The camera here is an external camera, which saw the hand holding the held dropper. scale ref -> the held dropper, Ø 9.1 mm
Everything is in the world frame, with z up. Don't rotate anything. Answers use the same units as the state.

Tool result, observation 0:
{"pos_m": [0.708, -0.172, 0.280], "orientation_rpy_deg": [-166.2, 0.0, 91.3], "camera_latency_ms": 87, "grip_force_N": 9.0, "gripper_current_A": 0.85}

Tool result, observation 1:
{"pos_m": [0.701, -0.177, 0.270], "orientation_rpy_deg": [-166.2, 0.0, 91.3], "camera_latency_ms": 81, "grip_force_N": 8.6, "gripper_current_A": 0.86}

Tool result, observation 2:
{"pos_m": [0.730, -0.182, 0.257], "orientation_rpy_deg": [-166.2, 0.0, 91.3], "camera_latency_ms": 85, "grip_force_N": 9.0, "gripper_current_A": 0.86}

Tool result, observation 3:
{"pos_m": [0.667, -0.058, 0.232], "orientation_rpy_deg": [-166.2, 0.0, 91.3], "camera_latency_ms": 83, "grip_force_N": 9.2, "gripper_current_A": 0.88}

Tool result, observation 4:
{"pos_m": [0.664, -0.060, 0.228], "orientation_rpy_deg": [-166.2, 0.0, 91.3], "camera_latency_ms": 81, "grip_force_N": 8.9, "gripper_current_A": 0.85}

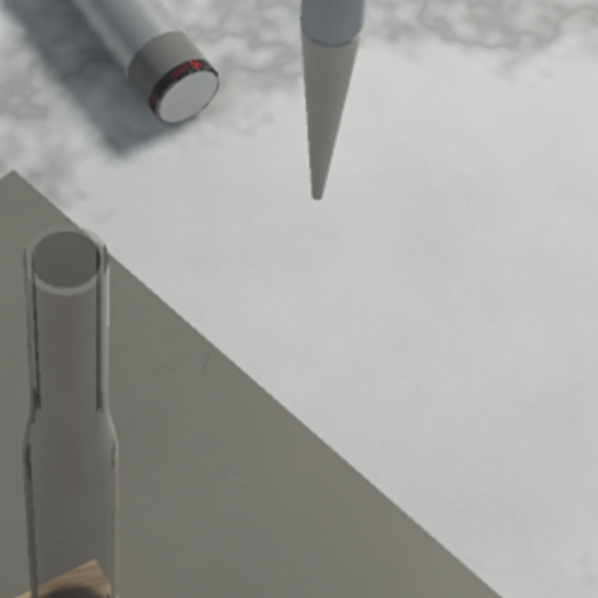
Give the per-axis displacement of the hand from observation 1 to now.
[-0.037, 0.117, -0.042]
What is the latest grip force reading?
8.9 N
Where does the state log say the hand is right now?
[0.664, -0.060, 0.228]
